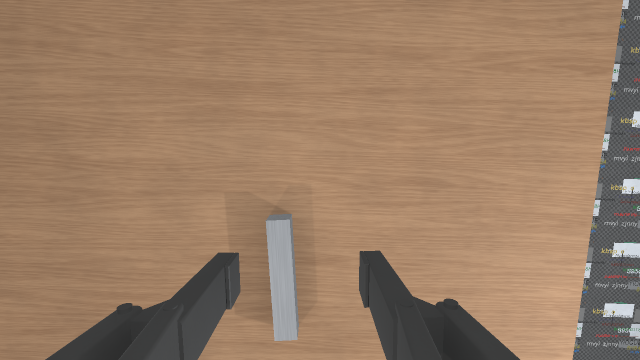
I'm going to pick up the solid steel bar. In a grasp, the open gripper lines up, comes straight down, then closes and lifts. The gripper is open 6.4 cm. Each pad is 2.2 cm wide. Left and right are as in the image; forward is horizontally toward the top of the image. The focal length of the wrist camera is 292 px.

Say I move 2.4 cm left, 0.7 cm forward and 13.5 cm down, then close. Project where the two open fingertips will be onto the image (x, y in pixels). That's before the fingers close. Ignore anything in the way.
(251, 207) and (315, 206)

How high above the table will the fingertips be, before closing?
1.2 cm

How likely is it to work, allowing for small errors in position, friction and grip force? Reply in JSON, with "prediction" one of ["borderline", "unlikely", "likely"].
{"prediction": "borderline"}
